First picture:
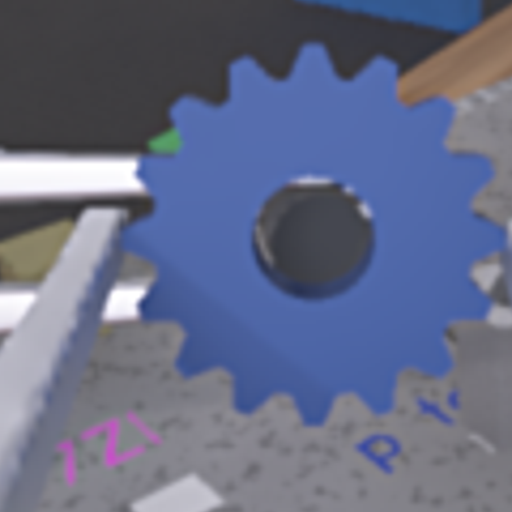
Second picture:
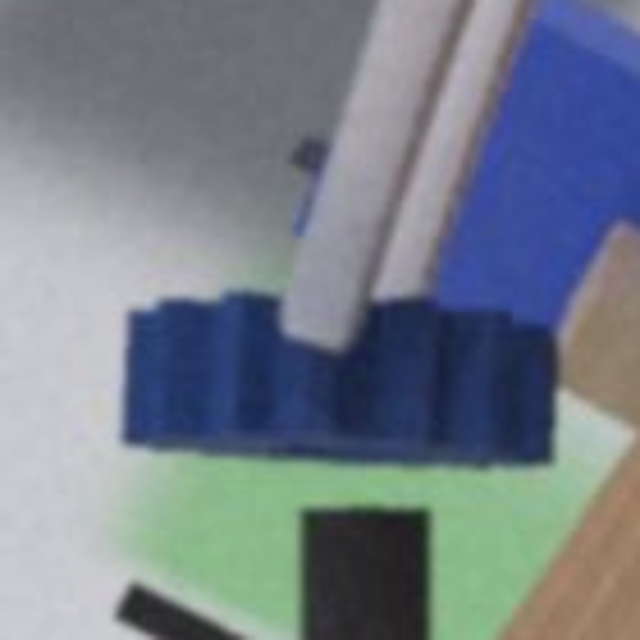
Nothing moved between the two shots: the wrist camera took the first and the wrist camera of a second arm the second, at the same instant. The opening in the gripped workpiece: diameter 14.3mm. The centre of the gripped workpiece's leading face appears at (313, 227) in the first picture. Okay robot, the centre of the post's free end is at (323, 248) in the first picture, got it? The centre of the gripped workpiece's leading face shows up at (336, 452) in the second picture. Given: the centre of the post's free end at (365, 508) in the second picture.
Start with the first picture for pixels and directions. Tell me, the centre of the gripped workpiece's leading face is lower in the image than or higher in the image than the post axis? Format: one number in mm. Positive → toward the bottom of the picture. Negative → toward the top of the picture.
-3.0

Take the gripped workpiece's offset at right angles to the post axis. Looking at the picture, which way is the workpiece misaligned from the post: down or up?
Up

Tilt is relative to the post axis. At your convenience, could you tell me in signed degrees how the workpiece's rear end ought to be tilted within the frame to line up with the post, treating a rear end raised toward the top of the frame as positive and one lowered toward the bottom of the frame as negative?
+3°

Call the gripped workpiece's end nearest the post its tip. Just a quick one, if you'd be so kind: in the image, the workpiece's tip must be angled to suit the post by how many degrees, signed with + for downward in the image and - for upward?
+3°

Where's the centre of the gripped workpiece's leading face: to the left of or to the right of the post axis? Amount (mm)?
Left, 1.3 mm

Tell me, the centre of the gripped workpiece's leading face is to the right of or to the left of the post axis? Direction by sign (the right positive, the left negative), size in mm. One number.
-1.3
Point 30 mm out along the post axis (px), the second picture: (365, 226)
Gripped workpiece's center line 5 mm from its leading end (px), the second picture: (338, 404)
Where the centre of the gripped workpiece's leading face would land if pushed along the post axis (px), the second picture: (336, 508)
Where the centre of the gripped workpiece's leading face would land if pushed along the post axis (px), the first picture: (313, 225)
